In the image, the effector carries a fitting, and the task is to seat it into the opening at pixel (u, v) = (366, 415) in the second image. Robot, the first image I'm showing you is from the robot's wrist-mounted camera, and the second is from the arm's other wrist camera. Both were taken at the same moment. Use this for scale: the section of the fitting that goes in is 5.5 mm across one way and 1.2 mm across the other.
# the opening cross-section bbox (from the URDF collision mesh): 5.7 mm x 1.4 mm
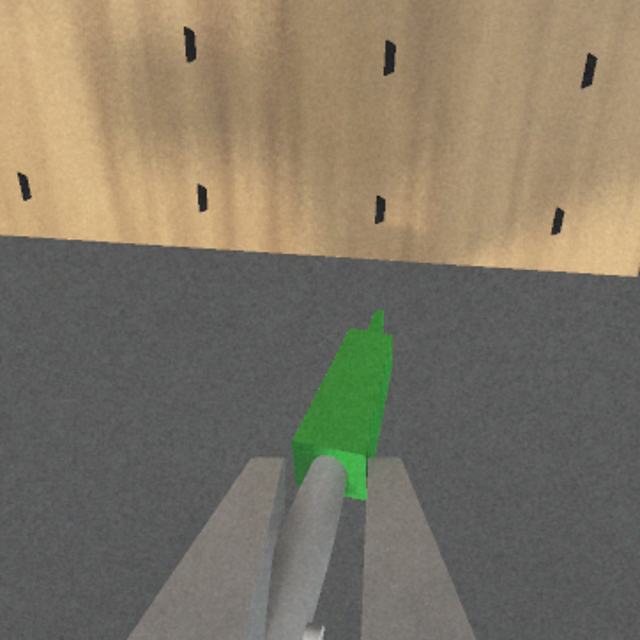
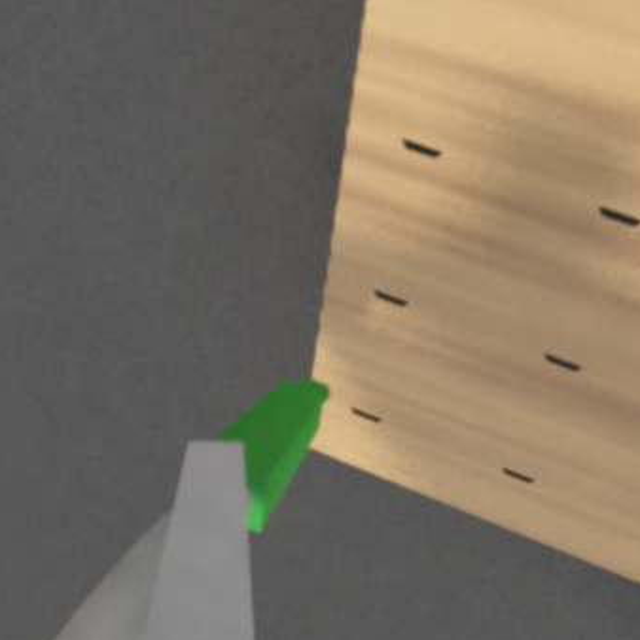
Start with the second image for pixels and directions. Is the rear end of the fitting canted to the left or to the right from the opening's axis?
Left
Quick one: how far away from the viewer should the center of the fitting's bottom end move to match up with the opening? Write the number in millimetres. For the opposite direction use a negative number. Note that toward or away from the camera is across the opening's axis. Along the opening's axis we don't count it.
24.6
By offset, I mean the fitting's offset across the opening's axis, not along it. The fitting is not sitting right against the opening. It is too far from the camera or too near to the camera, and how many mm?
Too near to the camera, by 24.6 mm.
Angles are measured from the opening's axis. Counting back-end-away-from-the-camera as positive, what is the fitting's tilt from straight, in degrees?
-10 degrees
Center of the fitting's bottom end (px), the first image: (381, 315)
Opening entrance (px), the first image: (557, 221)
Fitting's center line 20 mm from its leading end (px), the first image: (343, 430)
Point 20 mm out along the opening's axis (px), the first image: (571, 315)
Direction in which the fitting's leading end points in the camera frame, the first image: [0.24, -0.64, 0.73]
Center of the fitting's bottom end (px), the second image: (319, 383)
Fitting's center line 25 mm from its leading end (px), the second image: (234, 486)
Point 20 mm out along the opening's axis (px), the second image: (318, 502)
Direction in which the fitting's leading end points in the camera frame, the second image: [0.41, -0.50, 0.76]
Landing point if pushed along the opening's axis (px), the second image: (371, 298)
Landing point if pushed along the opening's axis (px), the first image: (387, 225)
